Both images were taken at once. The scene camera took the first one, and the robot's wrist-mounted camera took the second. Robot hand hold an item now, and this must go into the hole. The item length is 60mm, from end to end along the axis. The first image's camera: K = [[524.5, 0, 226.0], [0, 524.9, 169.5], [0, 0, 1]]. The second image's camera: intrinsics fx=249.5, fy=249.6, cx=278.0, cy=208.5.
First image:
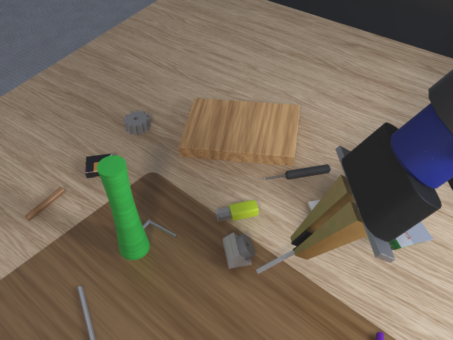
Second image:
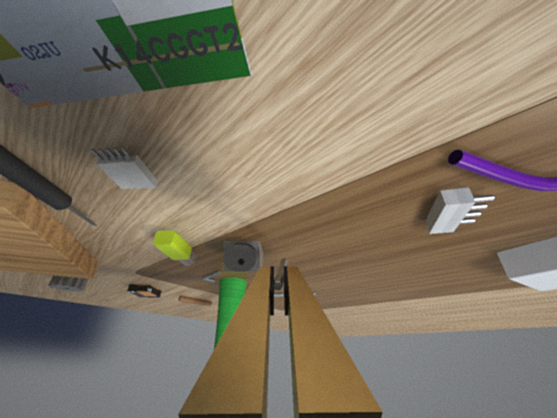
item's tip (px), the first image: [257, 271]
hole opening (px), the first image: [247, 244]
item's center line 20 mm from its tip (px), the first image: [275, 262]
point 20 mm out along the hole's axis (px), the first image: [264, 234]
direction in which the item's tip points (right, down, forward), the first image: [-0.81, 0.51, 0.29]
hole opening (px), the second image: [241, 261]
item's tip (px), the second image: [284, 260]
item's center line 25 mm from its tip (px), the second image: [282, 268]
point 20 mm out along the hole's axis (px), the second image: [234, 268]
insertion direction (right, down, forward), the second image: [0.08, 0.01, 1.00]
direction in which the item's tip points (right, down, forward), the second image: [0.08, 0.01, 1.00]
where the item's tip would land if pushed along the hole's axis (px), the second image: [284, 260]
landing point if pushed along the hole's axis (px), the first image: [255, 272]
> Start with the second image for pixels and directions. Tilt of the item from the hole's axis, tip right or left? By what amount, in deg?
0°
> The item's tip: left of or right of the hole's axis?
right
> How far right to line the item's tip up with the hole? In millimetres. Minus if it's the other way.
-32.3
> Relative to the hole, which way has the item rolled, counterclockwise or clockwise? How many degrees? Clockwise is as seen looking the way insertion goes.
Can't tell exactly from this view: somewhere between 27° clockwise and 9° counterclockwise. A closer look or another angle would help.
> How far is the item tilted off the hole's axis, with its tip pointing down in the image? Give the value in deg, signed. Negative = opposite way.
0
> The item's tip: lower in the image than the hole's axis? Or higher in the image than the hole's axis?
higher
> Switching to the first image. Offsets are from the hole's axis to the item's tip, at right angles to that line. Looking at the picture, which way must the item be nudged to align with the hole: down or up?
Up
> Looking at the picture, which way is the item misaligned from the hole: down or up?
Down
